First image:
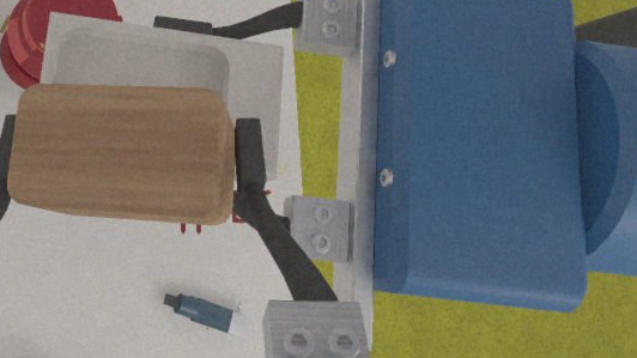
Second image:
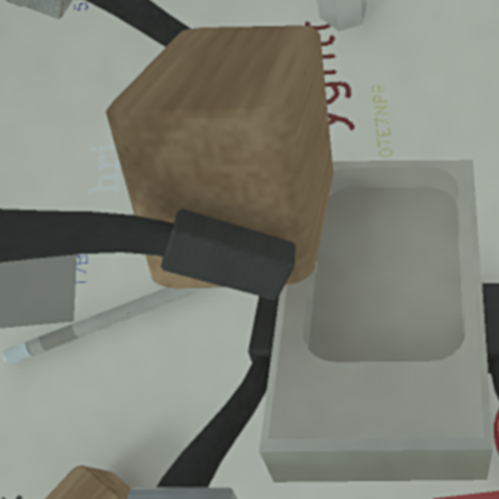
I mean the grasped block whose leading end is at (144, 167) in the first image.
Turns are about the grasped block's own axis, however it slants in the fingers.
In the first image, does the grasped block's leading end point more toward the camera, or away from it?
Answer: Away
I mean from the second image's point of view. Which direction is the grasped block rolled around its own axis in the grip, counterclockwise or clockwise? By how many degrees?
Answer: 4 deg clockwise
